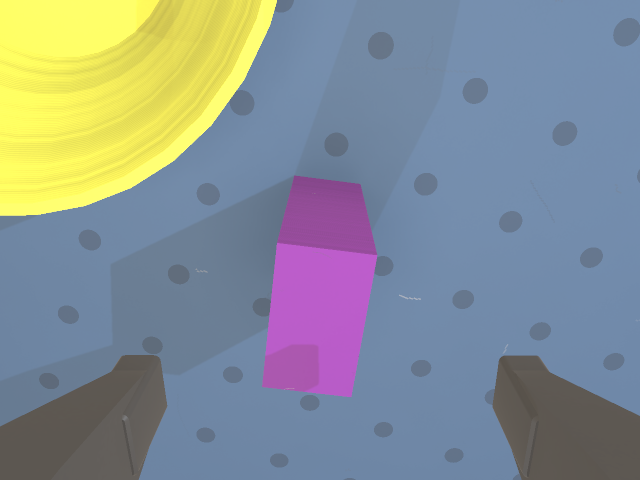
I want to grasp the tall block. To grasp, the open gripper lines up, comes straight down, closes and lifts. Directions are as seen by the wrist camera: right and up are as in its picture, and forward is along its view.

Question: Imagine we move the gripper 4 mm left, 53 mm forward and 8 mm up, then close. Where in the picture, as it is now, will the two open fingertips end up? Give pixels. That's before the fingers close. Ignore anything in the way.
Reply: (205, 303) and (418, 302)

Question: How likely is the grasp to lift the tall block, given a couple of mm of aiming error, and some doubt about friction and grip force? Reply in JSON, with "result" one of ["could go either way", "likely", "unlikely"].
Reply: {"result": "likely"}

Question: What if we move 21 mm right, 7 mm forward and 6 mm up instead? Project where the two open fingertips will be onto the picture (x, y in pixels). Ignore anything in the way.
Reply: (278, 344) and (587, 344)

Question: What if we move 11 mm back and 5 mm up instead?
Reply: (144, 369) and (518, 369)

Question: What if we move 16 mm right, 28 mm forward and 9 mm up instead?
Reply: (262, 313) and (517, 313)
